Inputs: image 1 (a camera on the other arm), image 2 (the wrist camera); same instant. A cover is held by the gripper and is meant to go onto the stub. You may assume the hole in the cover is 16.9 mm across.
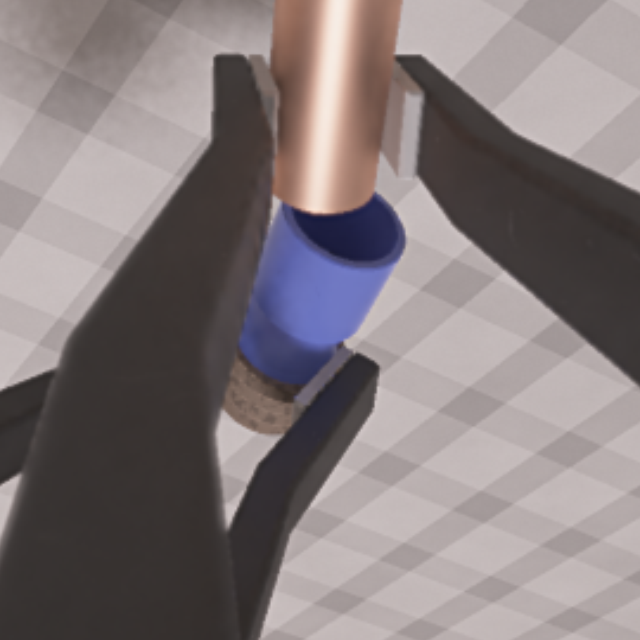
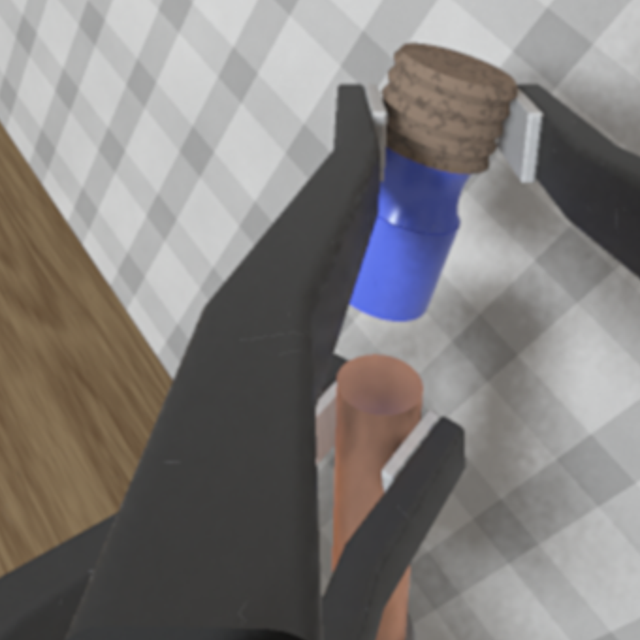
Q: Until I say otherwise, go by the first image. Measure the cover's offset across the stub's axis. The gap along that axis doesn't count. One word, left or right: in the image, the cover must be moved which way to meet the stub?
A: left
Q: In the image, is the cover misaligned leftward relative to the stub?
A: No
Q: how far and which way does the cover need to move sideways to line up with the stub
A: 4.5 mm left
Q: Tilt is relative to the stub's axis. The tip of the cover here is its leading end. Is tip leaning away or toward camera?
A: toward
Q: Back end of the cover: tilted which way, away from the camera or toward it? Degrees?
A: Away from the camera, 6°
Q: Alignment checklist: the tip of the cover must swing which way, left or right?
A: left
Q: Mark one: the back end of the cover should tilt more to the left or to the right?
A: right
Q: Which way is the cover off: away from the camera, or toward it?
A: away
